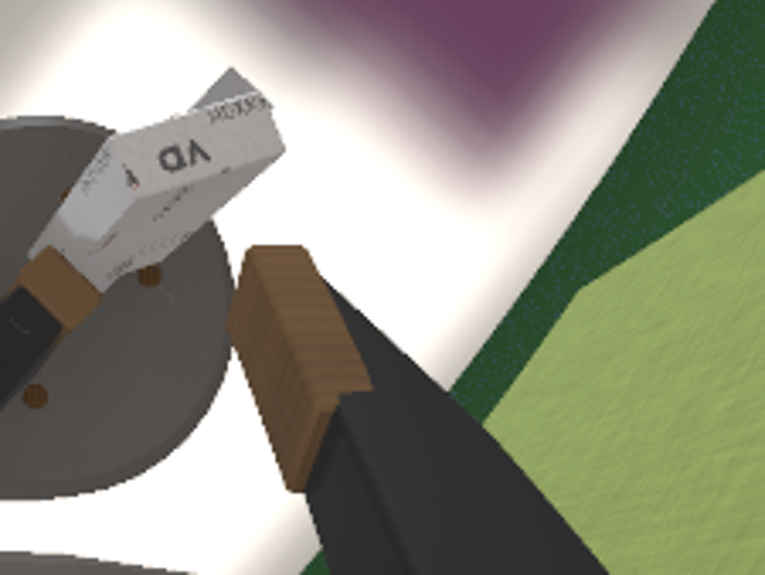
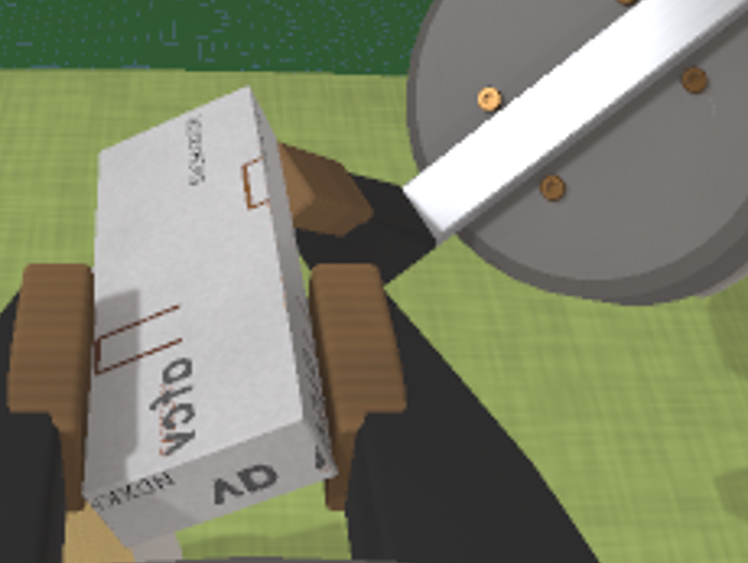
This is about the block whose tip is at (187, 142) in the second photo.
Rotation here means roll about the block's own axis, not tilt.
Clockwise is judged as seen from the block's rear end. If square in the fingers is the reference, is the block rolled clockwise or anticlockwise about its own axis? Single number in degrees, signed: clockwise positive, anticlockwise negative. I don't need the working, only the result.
-26.7
